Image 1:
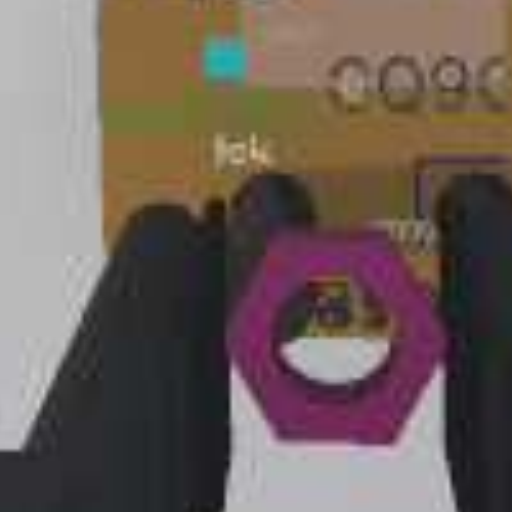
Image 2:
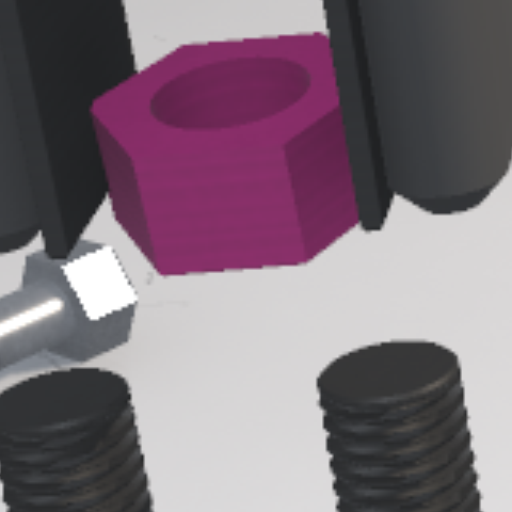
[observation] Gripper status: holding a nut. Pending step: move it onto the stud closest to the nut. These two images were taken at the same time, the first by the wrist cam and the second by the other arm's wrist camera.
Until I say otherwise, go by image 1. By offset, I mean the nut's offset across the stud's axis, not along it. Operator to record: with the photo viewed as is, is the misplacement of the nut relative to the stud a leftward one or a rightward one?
Rightward
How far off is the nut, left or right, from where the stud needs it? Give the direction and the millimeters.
6 mm right
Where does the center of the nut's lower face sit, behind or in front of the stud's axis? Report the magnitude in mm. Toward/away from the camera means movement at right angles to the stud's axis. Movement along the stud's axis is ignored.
3 mm in front
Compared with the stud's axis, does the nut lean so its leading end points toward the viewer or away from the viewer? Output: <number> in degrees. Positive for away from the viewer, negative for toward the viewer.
8
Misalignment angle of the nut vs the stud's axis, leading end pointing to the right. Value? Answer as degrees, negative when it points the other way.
1
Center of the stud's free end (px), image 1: [264, 299]
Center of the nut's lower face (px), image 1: [333, 321]
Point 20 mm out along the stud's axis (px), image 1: [256, 375]
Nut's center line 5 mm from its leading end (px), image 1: [333, 333]
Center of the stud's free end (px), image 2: [387, 368]
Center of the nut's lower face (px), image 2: [255, 209]
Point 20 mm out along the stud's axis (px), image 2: [341, 87]
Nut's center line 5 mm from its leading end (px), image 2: [241, 141]
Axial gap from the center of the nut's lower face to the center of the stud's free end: 13 mm
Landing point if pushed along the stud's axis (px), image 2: [287, 391]
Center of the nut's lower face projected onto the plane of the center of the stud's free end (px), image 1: [331, 277]
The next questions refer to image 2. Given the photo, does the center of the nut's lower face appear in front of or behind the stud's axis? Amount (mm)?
1 mm in front
